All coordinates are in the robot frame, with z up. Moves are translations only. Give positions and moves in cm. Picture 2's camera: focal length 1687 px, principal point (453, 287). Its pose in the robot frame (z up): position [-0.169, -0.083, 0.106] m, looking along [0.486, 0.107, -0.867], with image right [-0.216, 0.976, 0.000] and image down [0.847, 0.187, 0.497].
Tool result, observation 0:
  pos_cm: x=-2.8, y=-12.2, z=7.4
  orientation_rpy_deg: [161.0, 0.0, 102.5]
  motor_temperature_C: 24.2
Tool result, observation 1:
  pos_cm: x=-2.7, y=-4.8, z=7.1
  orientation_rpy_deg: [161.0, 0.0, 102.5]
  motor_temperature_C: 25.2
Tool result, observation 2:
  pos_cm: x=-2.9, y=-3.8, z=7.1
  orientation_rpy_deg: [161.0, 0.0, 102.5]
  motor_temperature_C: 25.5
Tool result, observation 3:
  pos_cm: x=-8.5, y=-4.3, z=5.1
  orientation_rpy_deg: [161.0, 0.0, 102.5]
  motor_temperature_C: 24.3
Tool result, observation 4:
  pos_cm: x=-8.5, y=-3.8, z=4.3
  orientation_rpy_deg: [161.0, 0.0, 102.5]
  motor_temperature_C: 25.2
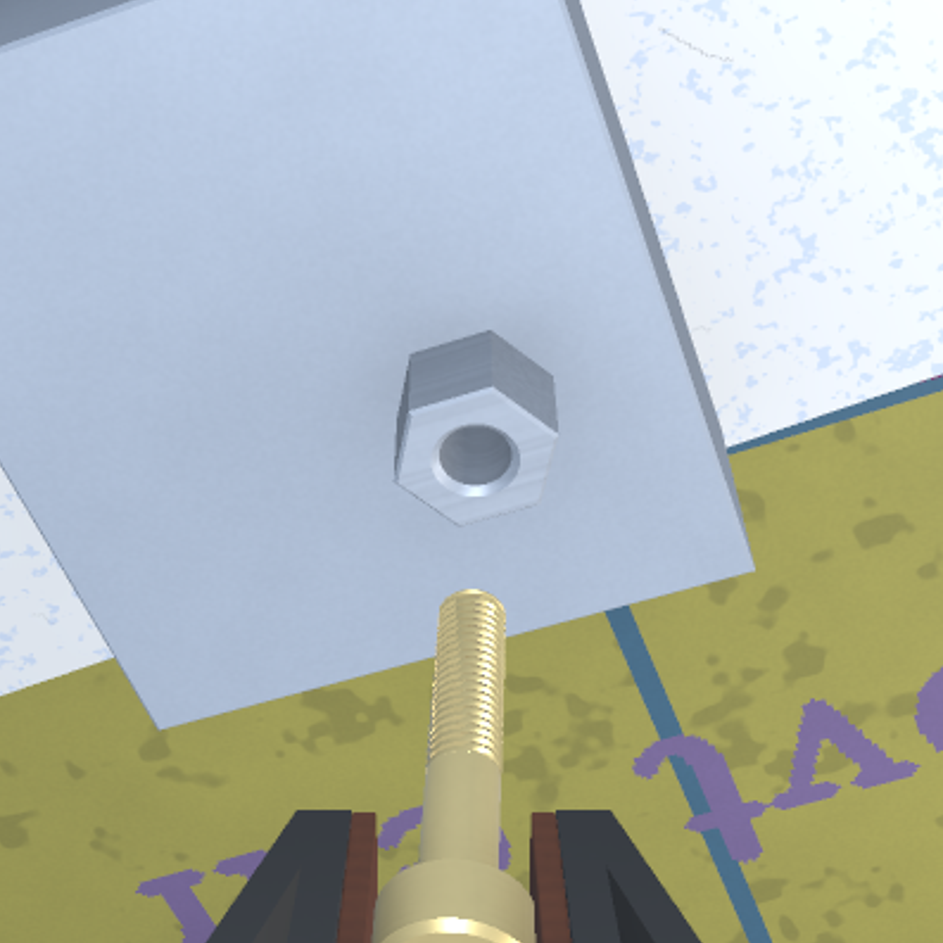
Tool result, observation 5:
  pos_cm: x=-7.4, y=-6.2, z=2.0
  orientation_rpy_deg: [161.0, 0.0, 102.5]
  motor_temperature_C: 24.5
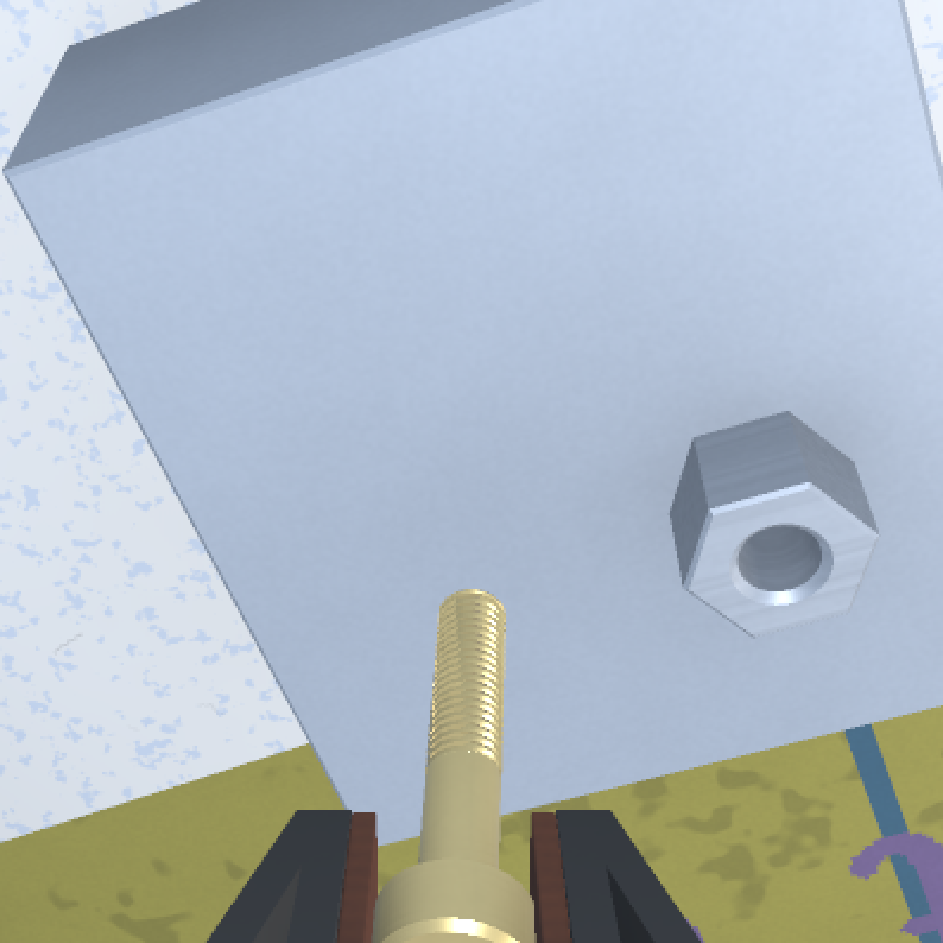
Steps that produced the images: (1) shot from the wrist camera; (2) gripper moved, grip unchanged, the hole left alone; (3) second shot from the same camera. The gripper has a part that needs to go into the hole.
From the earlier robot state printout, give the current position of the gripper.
x=-7.4, y=-6.2, z=2.0
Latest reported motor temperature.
24.5 C
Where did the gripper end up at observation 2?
x=-2.9, y=-3.8, z=7.1
